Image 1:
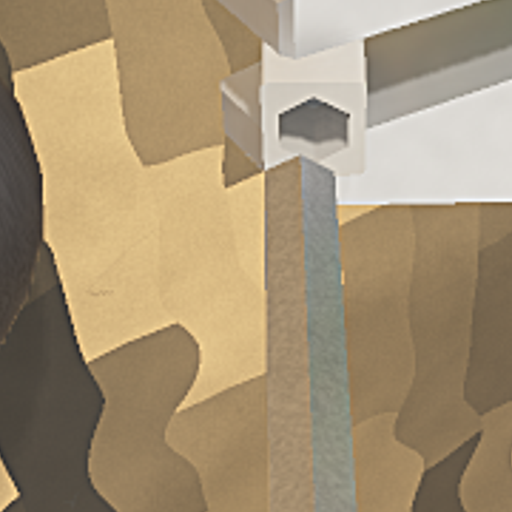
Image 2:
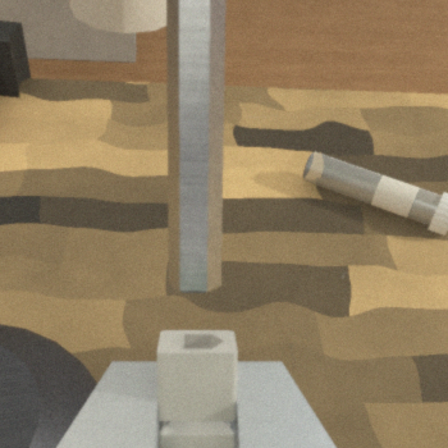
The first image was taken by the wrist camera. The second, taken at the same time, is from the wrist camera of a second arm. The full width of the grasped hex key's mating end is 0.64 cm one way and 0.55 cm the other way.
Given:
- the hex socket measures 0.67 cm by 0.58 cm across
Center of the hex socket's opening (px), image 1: x=314, y=130
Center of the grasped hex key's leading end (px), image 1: x=298, y=183
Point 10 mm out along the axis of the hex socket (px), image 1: x=315, y=209
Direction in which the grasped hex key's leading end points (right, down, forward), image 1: [-0.04, -0.76, 0.65]
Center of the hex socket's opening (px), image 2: x=197, y=341
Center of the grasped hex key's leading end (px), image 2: x=194, y=287
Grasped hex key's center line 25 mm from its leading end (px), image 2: x=195, y=69
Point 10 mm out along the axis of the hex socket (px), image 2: x=197, y=261
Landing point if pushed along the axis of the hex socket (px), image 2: x=194, y=337
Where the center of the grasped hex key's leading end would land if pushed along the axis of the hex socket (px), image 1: x=298, y=134

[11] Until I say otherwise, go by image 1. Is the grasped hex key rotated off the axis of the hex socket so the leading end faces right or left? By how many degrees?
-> Left, 1.3 degrees

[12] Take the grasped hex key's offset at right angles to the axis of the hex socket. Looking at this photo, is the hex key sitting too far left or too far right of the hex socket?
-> It's sitting too far left.

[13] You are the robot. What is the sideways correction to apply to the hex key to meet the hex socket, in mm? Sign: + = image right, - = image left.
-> +1 mm

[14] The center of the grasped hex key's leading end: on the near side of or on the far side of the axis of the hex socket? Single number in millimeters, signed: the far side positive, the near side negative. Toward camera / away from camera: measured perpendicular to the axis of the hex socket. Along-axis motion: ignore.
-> 0

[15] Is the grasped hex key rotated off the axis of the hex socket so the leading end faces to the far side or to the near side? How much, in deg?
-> Far side, 0.1 degrees
